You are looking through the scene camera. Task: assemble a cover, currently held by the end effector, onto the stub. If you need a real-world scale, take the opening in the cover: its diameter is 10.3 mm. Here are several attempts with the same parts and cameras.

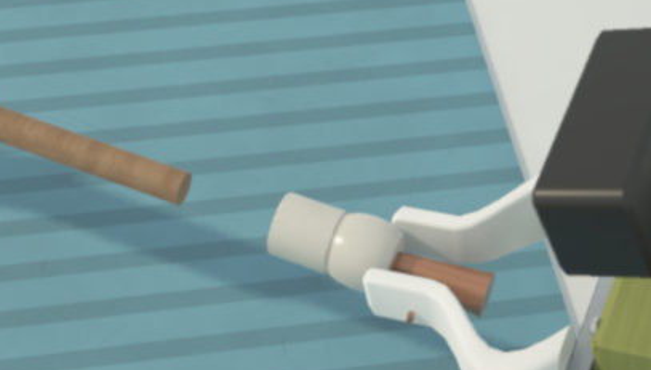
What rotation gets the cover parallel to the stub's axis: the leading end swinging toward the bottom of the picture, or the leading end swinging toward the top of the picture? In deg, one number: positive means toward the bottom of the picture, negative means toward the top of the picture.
-0.1
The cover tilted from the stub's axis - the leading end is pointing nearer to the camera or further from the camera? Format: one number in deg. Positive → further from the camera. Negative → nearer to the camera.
0.0
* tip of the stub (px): (184, 189)
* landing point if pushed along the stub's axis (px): (184, 189)
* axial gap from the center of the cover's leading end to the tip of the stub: 2.88 cm

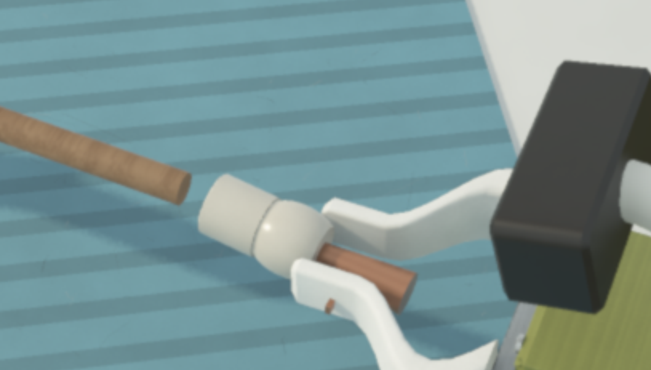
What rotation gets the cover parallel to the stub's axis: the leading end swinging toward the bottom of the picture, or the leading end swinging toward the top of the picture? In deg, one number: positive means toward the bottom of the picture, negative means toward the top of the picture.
5.3
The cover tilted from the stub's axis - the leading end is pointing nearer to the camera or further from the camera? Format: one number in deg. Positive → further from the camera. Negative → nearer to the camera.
0.4
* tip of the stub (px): (184, 189)
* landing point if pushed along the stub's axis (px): (184, 192)
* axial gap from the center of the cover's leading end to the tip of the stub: 0.89 cm

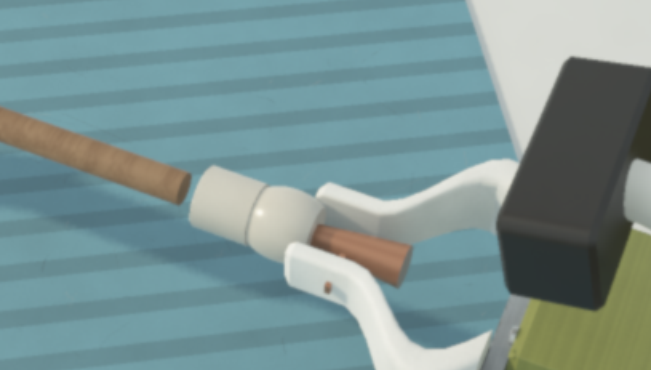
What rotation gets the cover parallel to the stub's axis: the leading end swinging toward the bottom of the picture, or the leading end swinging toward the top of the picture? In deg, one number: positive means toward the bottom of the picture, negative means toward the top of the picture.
0.0
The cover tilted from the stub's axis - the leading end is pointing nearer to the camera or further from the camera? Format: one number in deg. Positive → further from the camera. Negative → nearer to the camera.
0.0
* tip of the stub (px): (184, 189)
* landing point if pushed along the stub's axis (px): (184, 189)
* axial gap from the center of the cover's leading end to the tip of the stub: 0.58 cm

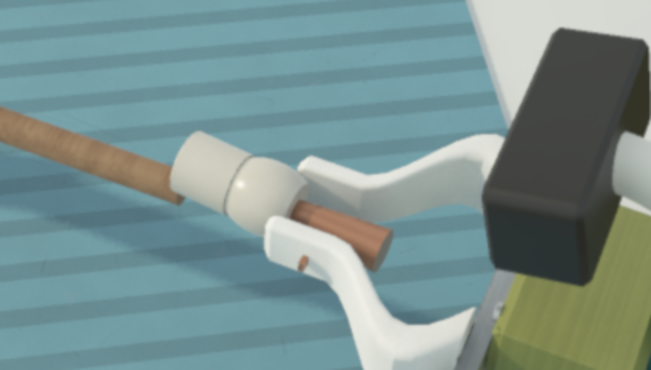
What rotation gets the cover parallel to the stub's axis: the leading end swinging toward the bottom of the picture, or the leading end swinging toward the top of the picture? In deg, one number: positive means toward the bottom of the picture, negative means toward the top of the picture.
5.2
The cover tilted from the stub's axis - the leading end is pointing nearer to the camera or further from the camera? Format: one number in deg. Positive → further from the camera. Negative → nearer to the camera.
1.4
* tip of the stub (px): (184, 189)
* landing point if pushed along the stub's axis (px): (182, 159)
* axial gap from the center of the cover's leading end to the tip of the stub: 0.13 cm

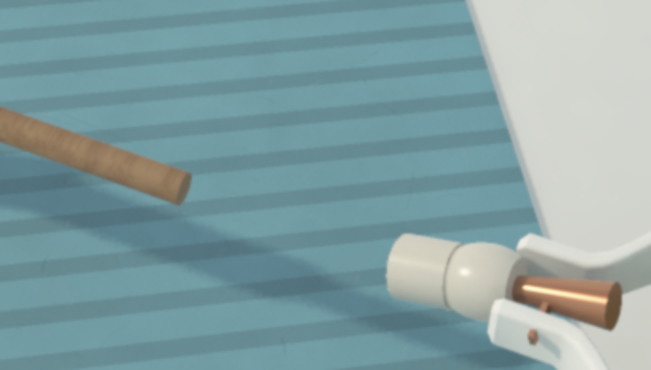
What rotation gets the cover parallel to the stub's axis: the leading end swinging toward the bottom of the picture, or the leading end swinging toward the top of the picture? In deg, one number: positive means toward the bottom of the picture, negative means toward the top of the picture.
-7.8
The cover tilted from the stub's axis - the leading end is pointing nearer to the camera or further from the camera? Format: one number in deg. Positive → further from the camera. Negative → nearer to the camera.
16.9
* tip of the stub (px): (184, 189)
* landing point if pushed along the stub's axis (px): (184, 189)
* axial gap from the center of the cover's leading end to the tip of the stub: 6.40 cm

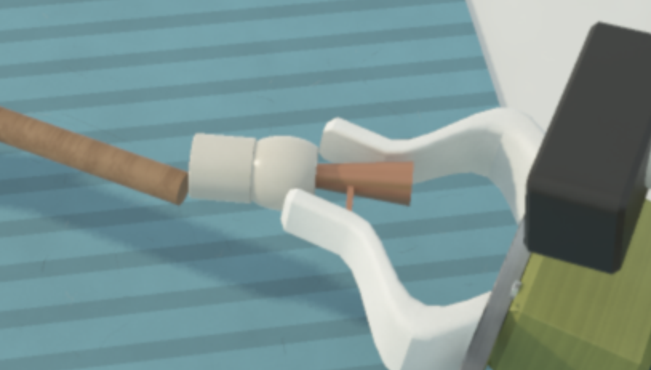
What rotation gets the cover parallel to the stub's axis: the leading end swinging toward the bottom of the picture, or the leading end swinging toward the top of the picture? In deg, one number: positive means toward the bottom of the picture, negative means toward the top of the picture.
-14.4
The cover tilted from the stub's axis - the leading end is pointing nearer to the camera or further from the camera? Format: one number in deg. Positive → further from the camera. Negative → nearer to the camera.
-10.6
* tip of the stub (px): (184, 189)
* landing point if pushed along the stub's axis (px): (183, 162)
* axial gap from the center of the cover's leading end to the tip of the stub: 0.27 cm

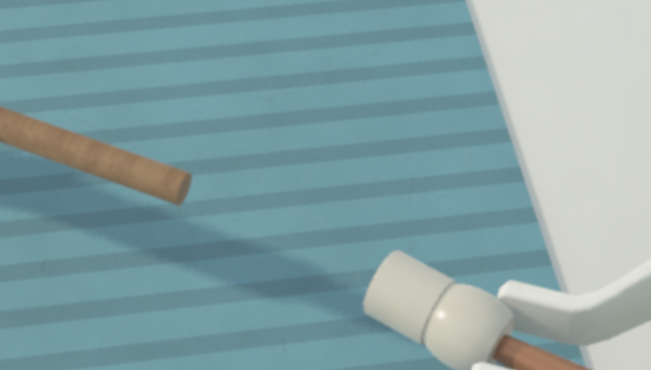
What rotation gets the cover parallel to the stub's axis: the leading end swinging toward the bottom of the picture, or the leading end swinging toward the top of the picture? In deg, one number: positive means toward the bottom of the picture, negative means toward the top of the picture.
8.8
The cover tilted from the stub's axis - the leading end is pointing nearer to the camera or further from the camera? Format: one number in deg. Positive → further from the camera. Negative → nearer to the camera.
5.5
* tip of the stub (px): (184, 189)
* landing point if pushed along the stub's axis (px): (146, 197)
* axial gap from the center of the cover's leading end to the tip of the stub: 6.51 cm

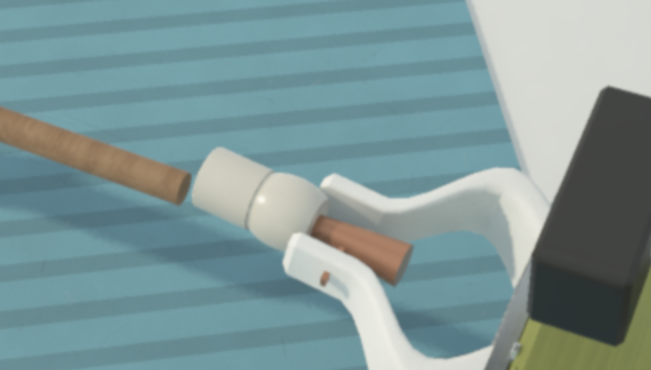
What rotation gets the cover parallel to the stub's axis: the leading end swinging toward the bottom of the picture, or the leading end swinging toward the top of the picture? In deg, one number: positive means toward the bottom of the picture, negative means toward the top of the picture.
5.0
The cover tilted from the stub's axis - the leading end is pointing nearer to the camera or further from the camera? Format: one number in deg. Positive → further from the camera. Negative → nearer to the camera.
0.3
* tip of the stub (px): (184, 189)
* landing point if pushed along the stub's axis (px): (186, 169)
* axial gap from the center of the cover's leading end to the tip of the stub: 0.62 cm
